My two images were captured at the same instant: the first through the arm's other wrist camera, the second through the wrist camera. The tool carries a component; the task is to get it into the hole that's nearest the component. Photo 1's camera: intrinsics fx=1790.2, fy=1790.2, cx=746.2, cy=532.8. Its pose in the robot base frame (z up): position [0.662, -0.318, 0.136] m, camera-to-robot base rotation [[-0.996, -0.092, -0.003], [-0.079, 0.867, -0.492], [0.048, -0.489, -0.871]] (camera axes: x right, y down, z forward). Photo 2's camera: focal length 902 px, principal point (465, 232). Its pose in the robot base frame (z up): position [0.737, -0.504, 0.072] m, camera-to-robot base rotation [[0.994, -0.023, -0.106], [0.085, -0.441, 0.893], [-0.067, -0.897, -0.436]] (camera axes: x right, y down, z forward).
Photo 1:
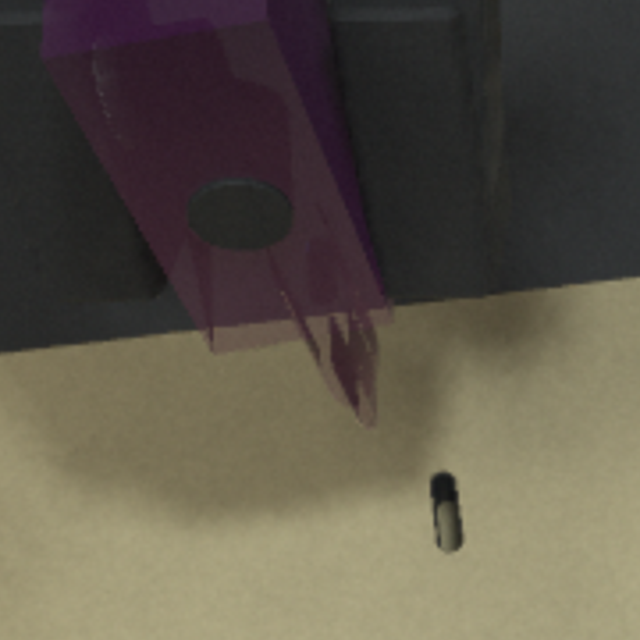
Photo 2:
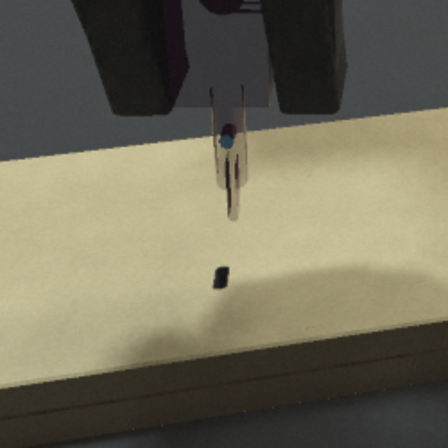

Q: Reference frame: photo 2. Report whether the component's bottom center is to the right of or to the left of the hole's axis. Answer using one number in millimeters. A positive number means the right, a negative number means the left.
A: 4

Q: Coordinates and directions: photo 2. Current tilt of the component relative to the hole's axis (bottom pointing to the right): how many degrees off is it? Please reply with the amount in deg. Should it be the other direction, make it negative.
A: -6.6

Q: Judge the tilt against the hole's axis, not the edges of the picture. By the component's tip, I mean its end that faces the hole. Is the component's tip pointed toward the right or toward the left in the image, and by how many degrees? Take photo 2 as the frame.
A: Toward the left, 6.6°

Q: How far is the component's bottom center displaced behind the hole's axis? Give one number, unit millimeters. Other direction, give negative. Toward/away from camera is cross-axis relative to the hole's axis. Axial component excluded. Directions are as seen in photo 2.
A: -5

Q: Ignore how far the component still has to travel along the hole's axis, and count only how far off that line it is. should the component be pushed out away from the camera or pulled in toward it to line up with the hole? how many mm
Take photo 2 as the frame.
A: pushed out away from the camera, 5 mm

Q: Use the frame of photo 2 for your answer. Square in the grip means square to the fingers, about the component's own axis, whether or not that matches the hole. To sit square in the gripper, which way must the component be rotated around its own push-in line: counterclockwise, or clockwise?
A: It must be rotated clockwise, by 9.0 degrees.

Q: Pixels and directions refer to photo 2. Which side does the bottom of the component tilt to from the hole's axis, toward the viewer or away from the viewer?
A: Away

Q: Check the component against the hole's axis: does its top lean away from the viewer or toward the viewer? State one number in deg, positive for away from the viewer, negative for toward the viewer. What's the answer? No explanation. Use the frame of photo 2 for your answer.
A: -2.2
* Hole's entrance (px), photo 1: (446, 511)
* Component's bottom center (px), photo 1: (368, 394)
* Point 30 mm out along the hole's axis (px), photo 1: (401, 283)
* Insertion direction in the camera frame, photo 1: [-0.05, 0.49, 0.87]
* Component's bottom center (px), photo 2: (234, 211)
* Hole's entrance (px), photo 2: (221, 277)
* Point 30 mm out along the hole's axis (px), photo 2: (180, 83)
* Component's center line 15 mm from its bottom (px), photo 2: (228, 109)
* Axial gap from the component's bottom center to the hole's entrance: 12 mm
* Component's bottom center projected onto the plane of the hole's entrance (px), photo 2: (249, 285)
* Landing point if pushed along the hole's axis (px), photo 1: (388, 476)
